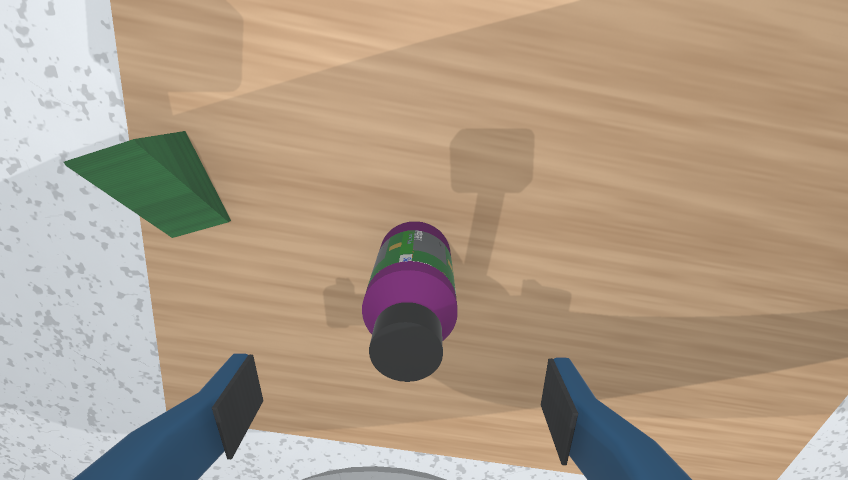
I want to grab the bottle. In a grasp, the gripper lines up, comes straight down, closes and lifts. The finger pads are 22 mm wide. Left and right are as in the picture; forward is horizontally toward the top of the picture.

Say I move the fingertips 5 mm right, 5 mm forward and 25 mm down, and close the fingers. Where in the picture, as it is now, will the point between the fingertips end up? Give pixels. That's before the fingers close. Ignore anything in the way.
(416, 328)

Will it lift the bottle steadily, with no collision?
Yes.

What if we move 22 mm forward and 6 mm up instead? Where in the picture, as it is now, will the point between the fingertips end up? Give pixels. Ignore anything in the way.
(397, 341)

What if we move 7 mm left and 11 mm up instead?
(378, 403)
